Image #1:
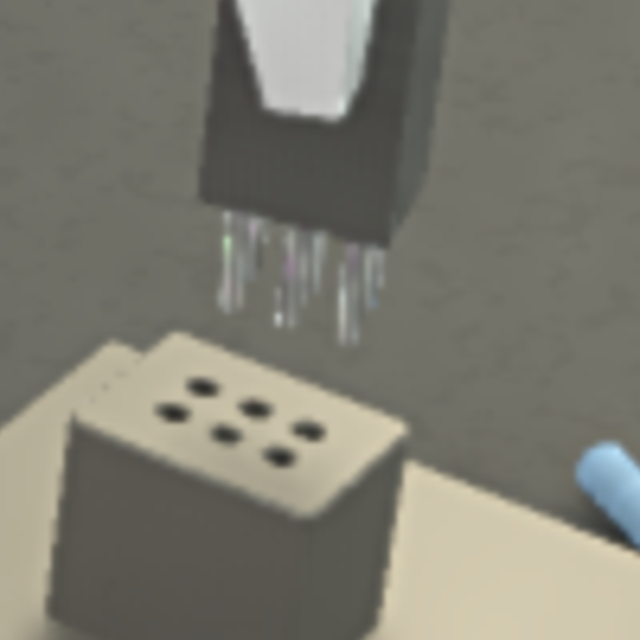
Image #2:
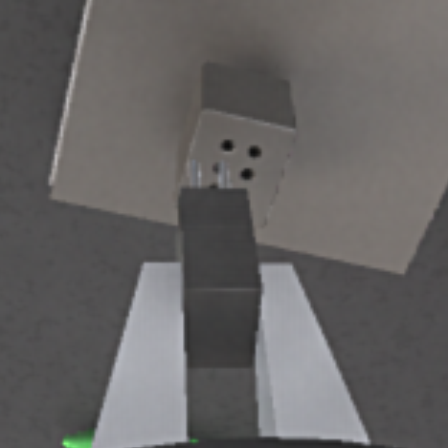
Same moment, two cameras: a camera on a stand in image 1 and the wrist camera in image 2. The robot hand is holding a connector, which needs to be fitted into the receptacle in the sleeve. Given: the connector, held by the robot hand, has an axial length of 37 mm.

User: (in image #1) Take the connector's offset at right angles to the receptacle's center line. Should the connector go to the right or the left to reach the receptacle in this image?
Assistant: The left
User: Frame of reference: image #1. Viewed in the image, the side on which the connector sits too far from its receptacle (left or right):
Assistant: Right
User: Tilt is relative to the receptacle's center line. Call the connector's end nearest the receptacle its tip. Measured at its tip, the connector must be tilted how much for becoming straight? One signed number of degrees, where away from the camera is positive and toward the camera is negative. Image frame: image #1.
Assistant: -4°
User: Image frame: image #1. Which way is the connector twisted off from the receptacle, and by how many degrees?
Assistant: Counterclockwise, 12°
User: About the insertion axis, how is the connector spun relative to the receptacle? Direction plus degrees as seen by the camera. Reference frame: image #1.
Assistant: CCW 12°
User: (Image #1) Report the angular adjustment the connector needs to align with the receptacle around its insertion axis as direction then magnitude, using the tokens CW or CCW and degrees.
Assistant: CW 12
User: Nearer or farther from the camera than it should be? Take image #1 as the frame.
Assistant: farther
